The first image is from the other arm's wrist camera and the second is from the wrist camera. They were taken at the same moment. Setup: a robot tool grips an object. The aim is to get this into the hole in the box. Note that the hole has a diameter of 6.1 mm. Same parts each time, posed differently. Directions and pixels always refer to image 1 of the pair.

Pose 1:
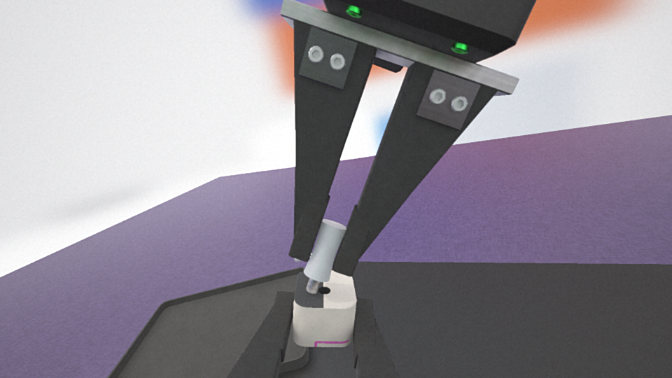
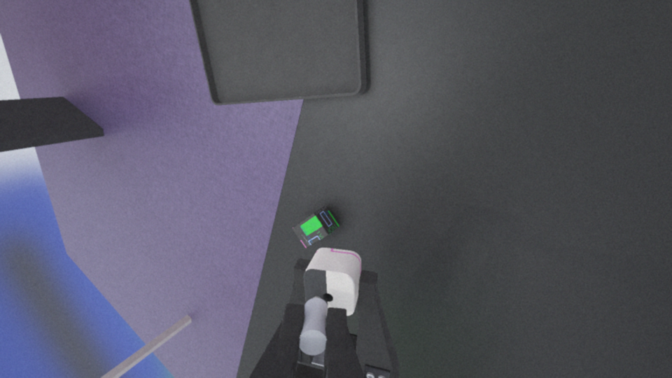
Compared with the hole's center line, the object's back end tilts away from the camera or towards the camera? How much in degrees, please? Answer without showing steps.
away, 11°
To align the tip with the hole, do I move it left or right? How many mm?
right, 6 mm
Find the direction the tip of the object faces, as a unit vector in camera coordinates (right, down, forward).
[-0.32, 0.94, 0.07]

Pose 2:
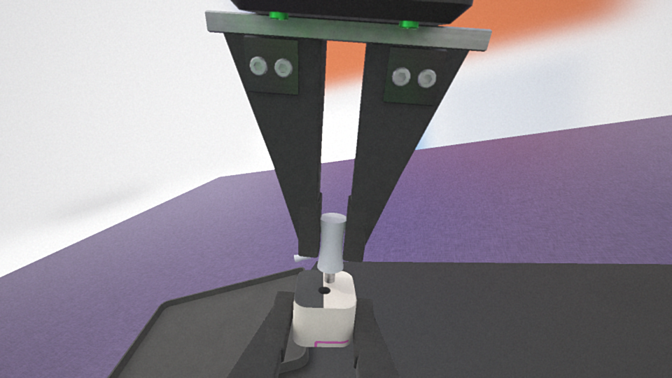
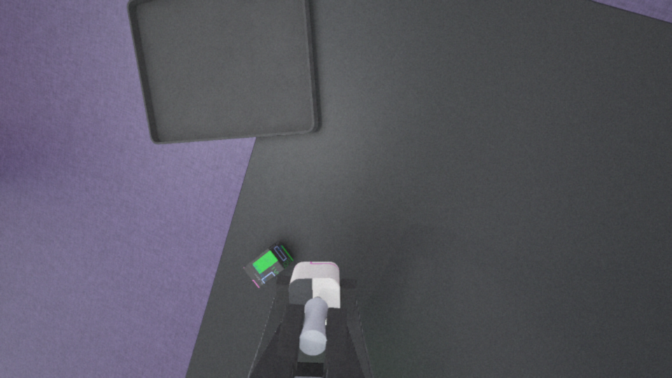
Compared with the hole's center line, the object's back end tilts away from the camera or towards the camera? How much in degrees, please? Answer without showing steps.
0°
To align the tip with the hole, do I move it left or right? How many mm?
left, 2 mm
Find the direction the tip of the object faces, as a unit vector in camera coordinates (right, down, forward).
[-0.06, 0.96, 0.28]
